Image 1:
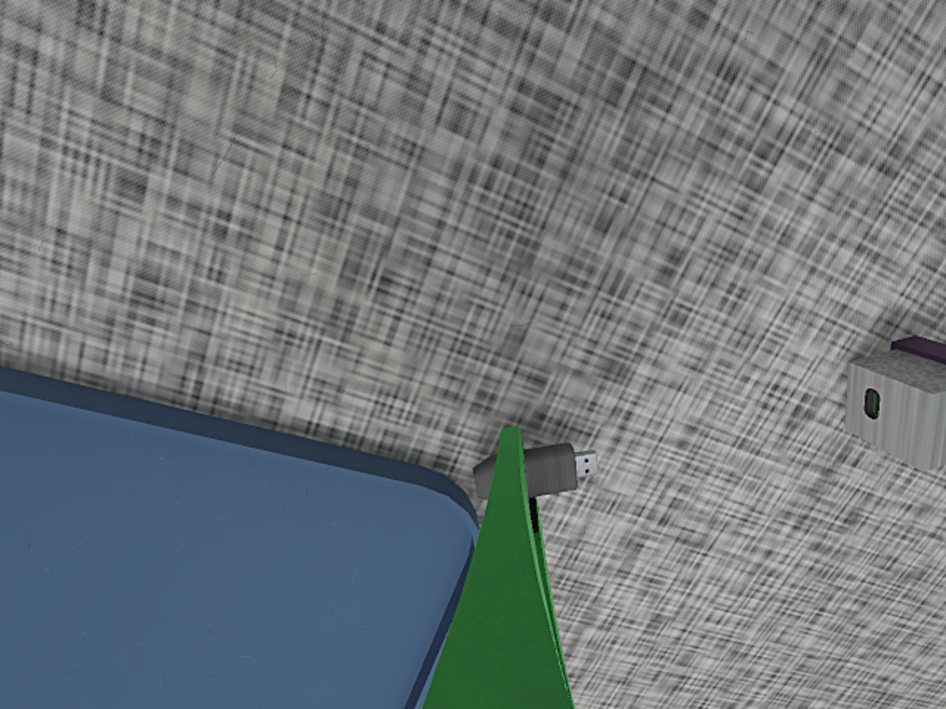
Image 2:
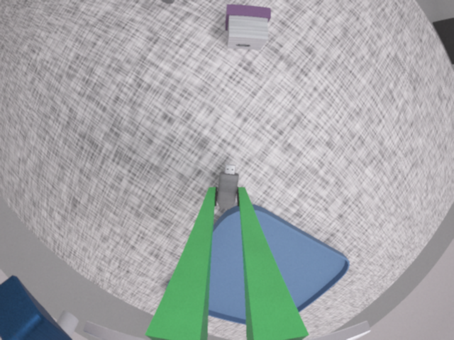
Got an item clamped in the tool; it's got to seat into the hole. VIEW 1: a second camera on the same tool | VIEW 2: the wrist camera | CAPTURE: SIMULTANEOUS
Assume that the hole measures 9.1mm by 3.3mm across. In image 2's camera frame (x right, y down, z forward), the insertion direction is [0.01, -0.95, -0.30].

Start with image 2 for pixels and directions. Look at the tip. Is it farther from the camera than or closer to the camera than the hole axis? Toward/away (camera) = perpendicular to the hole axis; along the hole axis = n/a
Closer

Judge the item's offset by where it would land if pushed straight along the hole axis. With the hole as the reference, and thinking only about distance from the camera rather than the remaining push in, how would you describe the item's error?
Closer to the camera than the target

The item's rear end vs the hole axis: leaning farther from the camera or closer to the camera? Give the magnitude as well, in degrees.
Farther, 1 deg

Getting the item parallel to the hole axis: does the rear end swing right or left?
Right

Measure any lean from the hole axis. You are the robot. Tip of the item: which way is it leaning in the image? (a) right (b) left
a
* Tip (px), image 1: [596, 461]
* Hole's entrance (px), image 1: [871, 403]
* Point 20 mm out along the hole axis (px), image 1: [812, 420]
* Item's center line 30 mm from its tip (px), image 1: [498, 478]
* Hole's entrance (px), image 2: [243, 45]
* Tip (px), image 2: [230, 164]
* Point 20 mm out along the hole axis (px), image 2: [243, 70]
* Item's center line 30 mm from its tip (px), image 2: [225, 200]
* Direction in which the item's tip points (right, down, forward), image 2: [0.12, -0.94, -0.32]
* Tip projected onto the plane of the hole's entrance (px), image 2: [232, 44]
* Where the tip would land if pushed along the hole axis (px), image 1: [877, 383]

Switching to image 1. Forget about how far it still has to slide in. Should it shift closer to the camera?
No

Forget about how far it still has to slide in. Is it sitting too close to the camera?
Yes
